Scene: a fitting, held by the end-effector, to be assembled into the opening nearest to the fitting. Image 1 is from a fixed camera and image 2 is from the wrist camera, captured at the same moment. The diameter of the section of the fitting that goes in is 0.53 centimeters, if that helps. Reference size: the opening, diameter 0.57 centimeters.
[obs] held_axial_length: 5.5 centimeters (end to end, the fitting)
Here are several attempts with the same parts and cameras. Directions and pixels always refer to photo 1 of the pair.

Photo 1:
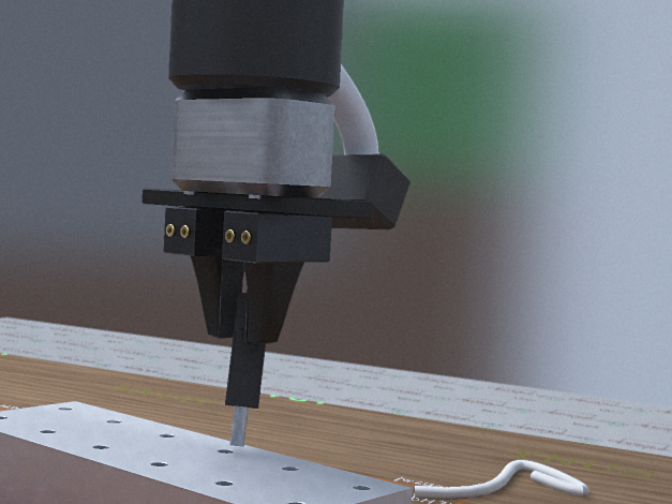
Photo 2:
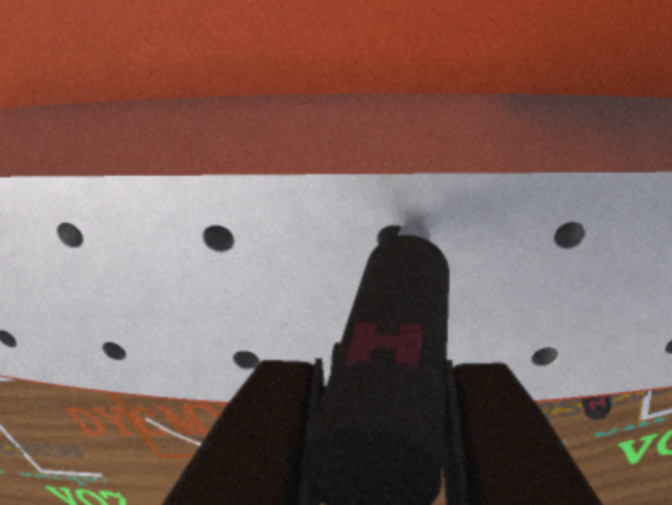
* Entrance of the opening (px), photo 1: (225, 451)
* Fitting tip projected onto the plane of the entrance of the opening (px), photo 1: (236, 452)

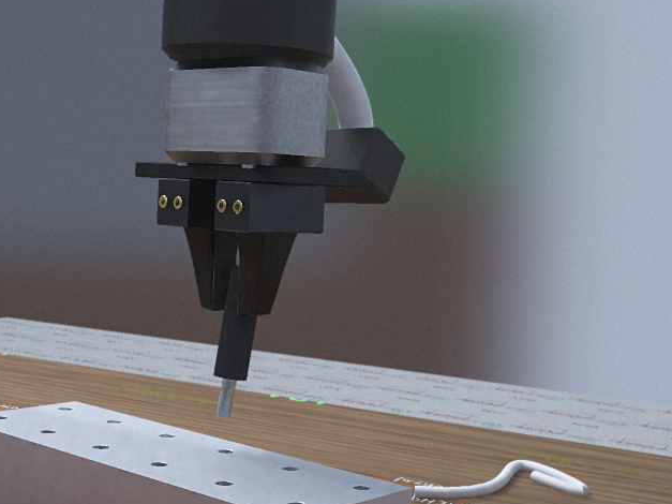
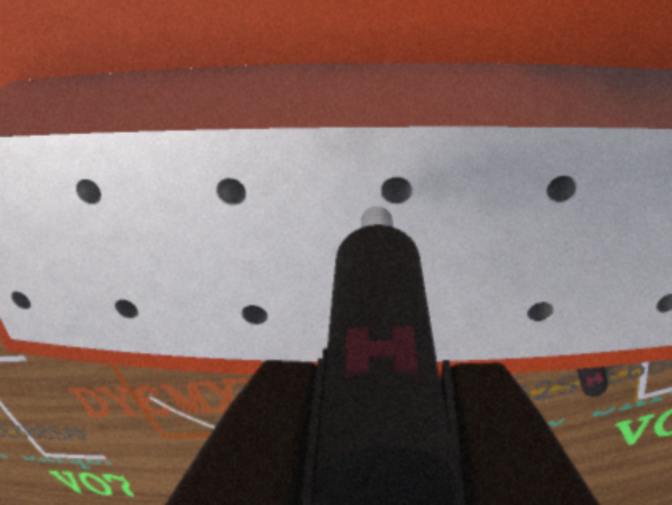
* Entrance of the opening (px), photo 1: (225, 451)
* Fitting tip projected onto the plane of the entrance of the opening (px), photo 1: (221, 449)
